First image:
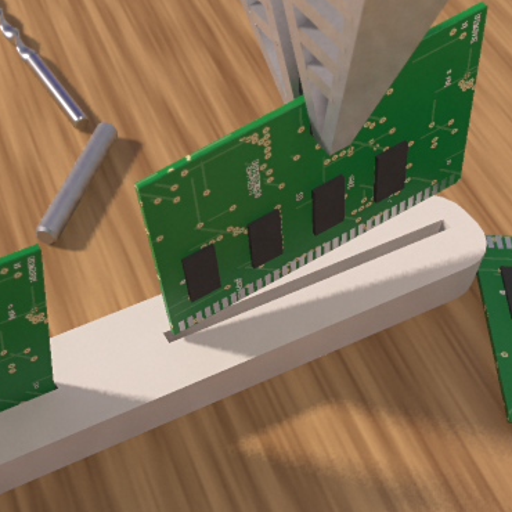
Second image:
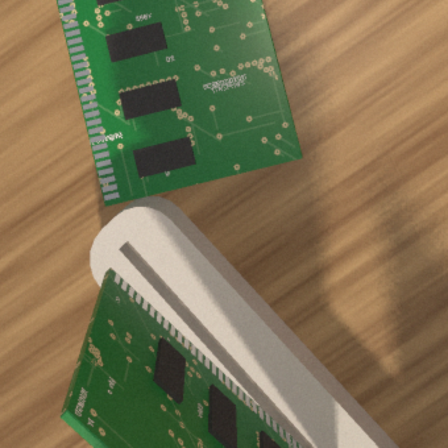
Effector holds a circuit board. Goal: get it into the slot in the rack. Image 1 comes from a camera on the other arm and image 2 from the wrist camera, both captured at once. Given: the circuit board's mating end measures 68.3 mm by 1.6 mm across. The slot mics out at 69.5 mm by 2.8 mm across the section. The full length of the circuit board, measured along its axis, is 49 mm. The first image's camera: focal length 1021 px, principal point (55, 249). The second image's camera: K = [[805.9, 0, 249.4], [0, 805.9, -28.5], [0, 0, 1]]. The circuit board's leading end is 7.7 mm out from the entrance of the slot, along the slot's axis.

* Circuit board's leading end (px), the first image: (317, 255)
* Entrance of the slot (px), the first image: (311, 278)
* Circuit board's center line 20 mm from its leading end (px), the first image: (315, 196)
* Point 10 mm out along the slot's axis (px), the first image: (318, 248)
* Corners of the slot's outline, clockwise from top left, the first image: (163, 332), (442, 219), (450, 228), (170, 342)
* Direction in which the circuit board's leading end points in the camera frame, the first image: [0.22, 0.57, 0.80]
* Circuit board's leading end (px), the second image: (224, 377)
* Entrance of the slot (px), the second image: (229, 362)
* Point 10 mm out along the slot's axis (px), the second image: (223, 382)
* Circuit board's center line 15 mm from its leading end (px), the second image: (224, 422)
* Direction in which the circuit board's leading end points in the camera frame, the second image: [-0.04, -0.07, 1.00]
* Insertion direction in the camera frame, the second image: [0.09, 0.06, 0.99]
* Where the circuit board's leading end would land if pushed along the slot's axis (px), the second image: (228, 362)
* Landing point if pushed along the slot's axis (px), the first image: (311, 278)

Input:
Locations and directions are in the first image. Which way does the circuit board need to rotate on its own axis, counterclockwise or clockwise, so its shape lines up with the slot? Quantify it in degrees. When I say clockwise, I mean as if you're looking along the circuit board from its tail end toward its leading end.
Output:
1° clockwise

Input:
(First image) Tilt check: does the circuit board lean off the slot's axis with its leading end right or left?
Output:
Right

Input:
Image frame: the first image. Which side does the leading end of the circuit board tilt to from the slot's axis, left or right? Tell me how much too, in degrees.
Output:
8° right

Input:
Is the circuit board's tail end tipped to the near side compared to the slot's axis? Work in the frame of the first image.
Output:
Yes

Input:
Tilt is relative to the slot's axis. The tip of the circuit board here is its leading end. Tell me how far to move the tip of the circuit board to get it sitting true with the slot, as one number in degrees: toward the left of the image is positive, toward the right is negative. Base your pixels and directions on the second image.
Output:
-9°

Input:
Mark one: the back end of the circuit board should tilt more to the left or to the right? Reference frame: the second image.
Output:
left
